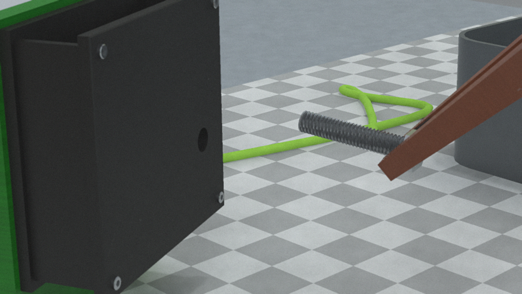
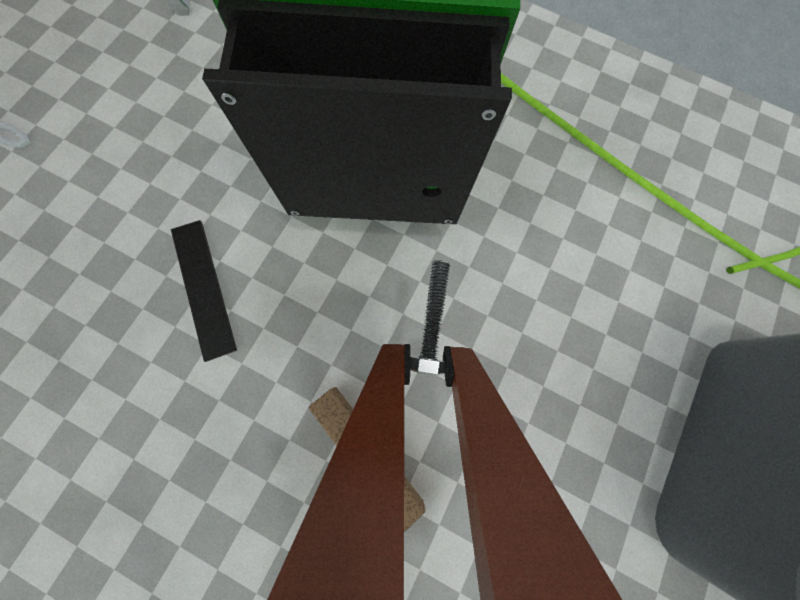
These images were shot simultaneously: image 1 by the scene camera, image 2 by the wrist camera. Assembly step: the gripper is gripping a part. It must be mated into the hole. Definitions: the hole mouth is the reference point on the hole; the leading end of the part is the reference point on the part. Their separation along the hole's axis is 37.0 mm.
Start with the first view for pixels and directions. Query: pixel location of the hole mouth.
[202, 139]
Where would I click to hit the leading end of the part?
[302, 120]
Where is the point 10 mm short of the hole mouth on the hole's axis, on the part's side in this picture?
[228, 142]
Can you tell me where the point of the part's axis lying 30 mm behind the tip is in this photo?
[382, 142]
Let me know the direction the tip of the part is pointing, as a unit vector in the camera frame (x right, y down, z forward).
[-0.88, -0.25, 0.40]
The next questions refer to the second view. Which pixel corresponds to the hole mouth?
[431, 191]
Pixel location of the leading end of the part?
[441, 262]
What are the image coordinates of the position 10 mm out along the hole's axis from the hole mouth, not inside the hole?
[430, 211]
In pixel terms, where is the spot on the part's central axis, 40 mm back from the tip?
[427, 362]
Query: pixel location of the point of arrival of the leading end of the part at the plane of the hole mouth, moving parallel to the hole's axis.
[442, 180]
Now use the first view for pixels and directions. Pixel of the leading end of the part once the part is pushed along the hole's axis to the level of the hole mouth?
[206, 111]
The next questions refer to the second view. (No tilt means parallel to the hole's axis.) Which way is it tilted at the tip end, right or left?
right
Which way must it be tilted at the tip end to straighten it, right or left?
left
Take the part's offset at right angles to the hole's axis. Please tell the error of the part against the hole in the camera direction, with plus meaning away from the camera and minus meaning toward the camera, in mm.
-9 mm
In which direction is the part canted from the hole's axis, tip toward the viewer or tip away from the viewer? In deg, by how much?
Toward, 7 degrees
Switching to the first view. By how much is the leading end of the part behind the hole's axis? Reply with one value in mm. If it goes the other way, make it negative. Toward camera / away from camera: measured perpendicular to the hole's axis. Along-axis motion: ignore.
0
